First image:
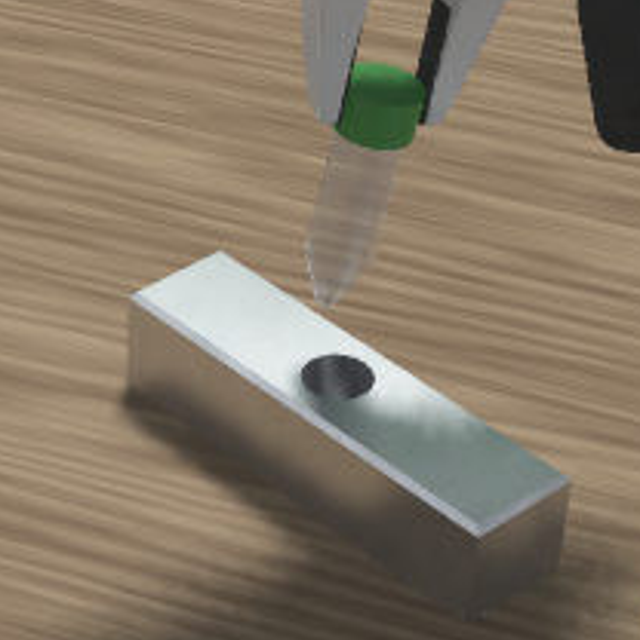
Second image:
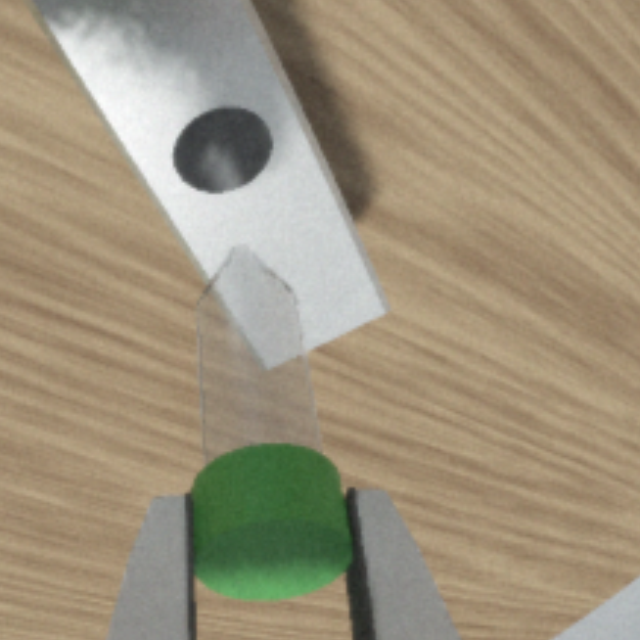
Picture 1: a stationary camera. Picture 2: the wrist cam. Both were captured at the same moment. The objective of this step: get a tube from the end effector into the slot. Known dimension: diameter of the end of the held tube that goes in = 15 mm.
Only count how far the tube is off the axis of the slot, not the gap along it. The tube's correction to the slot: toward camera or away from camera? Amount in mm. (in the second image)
Toward camera, 10 mm.

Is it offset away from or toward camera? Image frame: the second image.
Away

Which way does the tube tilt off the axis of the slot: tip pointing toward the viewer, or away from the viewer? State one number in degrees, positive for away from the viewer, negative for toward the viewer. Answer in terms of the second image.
3.5

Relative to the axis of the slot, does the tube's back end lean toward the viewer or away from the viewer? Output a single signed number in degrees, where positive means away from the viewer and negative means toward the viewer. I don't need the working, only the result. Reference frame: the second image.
-3.5

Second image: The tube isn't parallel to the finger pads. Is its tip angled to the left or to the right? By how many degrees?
0.0 degrees

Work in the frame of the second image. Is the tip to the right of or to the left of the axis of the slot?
left

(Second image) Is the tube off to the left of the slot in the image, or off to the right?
It's off to the left.

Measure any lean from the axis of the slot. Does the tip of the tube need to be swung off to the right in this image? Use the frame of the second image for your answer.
No.
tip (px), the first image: [324, 302]
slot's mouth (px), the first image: [337, 376]
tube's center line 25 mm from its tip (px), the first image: [350, 207]
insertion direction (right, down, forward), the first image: [0.01, 0.77, 0.64]
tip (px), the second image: [240, 252]
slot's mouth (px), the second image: [223, 151]
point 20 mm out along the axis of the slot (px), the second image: [254, 227]
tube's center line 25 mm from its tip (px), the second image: [253, 369]
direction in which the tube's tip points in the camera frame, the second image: [0.00, -0.59, 0.81]
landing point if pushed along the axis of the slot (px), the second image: [222, 205]
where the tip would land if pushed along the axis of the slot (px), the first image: [321, 348]

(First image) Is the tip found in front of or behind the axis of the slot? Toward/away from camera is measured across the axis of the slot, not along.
behind
